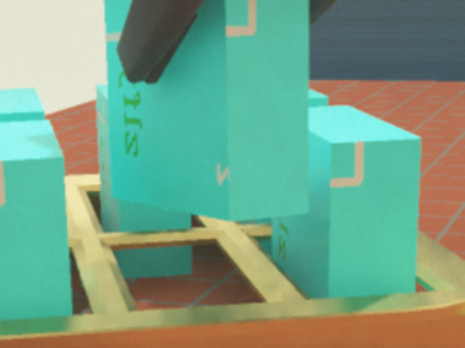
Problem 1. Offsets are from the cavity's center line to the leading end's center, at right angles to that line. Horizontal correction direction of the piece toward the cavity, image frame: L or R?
L
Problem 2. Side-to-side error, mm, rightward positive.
4.0 mm
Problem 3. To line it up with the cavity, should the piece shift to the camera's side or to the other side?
the other side
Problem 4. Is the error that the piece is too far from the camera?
No
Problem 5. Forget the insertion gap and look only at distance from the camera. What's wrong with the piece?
Too close to the camera.
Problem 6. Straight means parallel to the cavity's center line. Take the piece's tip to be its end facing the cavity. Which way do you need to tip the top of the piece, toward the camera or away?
toward
